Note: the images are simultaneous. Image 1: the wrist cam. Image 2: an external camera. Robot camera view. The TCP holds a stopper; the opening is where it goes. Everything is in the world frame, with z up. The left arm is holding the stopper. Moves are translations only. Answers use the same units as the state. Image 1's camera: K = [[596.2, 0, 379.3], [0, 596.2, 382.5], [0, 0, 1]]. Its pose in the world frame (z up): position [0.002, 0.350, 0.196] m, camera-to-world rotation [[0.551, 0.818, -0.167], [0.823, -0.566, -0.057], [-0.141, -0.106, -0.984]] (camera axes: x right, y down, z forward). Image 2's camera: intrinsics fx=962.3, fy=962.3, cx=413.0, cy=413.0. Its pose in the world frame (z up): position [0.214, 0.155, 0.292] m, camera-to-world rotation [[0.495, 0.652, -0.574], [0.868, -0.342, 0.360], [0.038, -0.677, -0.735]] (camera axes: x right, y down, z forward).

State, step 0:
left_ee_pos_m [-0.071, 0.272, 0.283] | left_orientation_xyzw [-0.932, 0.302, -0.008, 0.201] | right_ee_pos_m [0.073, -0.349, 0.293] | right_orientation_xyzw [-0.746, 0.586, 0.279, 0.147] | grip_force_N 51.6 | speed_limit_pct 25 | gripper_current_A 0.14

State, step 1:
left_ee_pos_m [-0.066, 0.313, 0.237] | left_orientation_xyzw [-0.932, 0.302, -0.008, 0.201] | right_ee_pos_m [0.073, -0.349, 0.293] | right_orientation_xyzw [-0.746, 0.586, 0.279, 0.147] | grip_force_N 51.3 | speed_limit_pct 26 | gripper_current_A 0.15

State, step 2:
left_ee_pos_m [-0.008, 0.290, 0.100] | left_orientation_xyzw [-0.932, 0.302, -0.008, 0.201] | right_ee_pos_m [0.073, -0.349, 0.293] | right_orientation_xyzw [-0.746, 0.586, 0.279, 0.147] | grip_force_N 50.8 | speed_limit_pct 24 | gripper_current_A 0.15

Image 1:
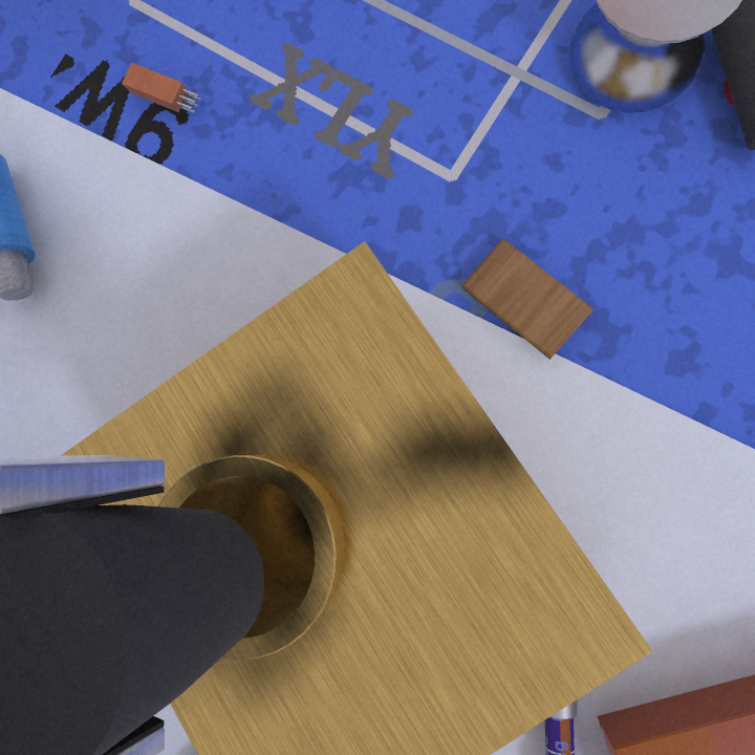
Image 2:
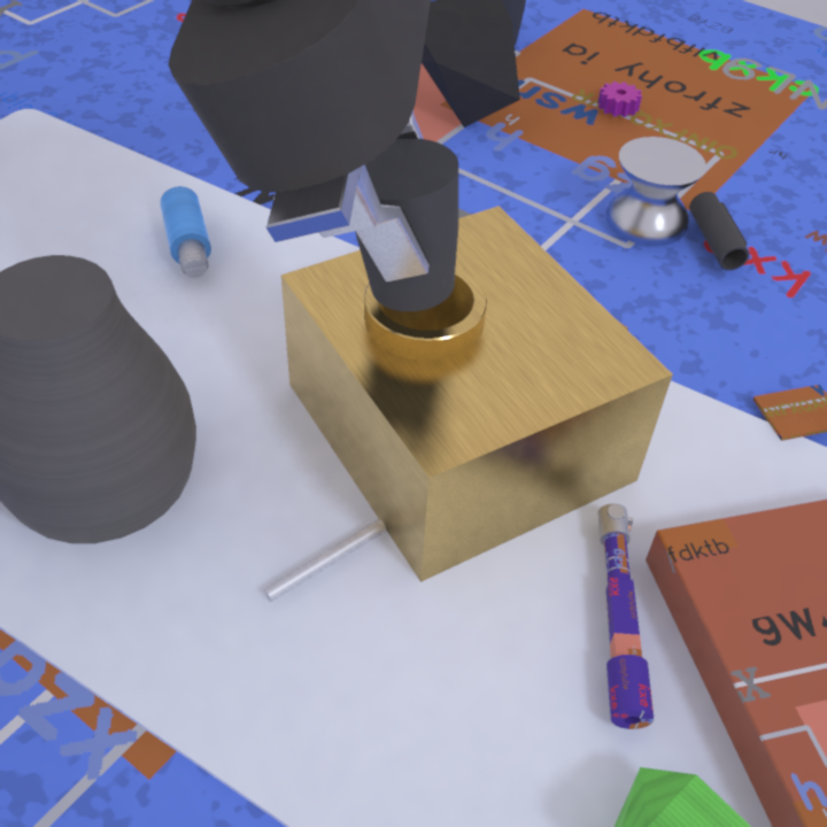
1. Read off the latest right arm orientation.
[-0.746, 0.586, 0.279, 0.147]
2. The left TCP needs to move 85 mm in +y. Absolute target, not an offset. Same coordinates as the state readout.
[-0.008, 0.375, 0.100]
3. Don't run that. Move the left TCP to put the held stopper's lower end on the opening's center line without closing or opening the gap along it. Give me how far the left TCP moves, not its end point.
[0.000, 0.006, 0.000]
